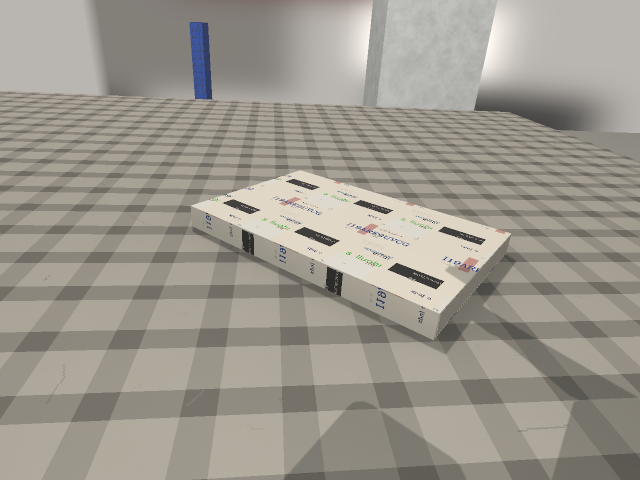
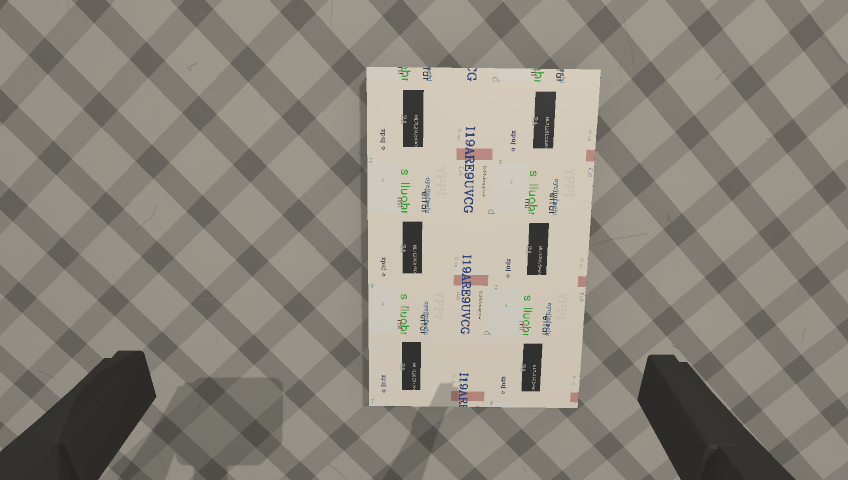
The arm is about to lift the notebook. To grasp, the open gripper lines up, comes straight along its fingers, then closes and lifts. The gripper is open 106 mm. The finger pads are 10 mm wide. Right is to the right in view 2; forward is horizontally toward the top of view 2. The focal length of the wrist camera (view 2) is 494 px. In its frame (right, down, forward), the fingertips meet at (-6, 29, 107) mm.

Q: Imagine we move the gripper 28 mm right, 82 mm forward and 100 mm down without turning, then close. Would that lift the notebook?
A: No
